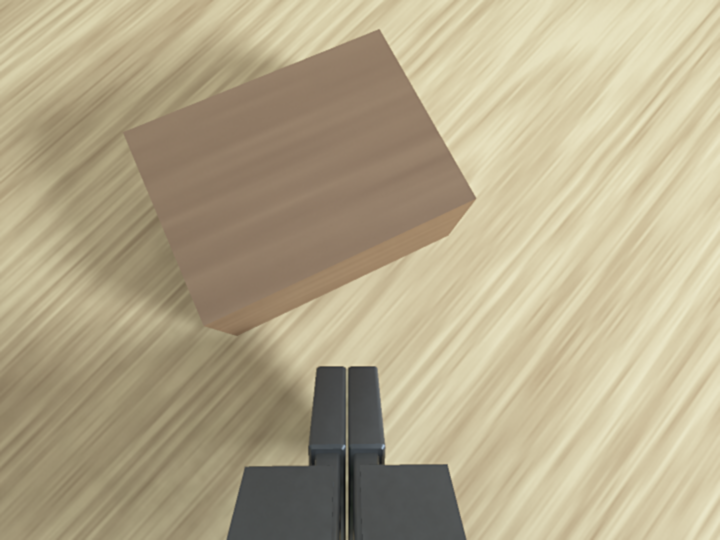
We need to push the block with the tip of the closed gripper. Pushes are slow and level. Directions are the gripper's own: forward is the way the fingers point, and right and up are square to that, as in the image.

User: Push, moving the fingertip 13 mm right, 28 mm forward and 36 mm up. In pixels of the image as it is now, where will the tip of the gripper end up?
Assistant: (400, 218)

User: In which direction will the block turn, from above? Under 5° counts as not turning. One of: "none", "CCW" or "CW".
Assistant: CCW
